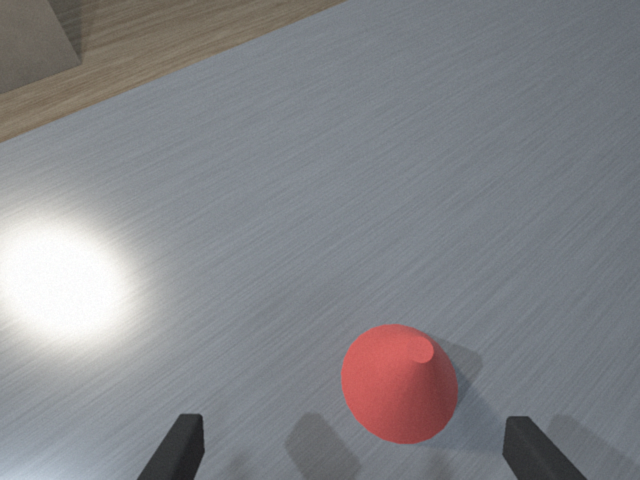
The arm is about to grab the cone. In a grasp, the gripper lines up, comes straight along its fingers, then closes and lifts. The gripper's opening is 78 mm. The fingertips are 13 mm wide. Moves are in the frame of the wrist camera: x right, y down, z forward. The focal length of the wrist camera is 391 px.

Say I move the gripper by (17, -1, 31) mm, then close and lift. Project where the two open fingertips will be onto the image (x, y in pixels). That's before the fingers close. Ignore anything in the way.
(280, 385) and (510, 386)

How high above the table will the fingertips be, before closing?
11 mm

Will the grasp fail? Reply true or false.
true
